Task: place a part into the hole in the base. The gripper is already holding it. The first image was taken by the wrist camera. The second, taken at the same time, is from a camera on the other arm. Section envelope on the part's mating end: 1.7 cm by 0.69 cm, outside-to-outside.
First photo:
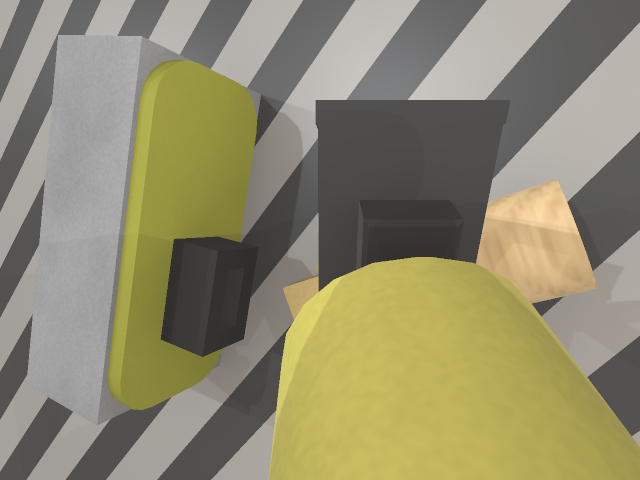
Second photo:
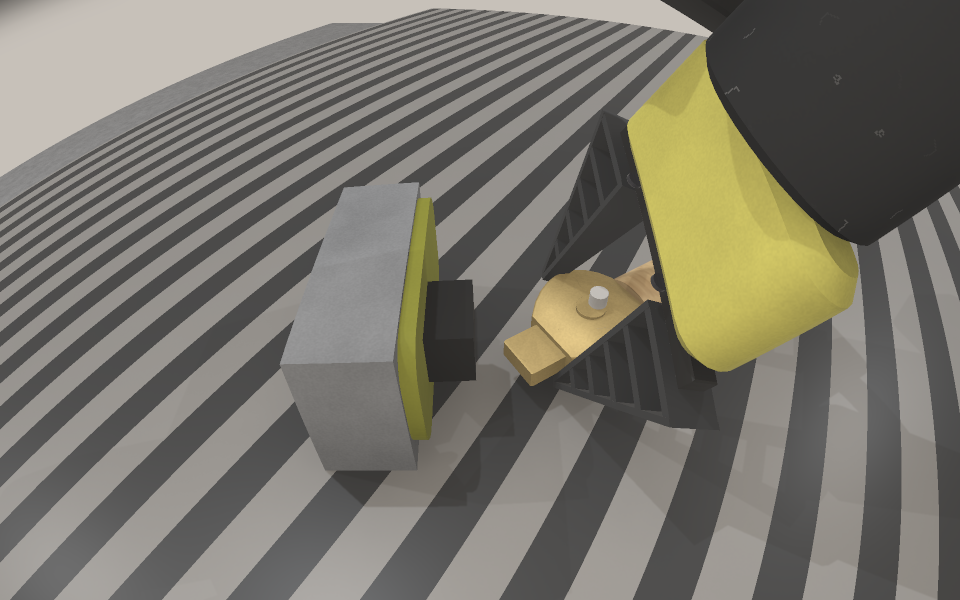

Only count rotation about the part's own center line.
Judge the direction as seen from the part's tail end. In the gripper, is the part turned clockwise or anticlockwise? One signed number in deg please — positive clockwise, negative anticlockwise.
+18.6
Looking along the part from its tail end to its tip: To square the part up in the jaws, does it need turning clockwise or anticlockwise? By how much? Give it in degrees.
anticlockwise, 18.6 deg
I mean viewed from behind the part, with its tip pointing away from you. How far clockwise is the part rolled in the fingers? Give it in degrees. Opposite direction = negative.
+18.6
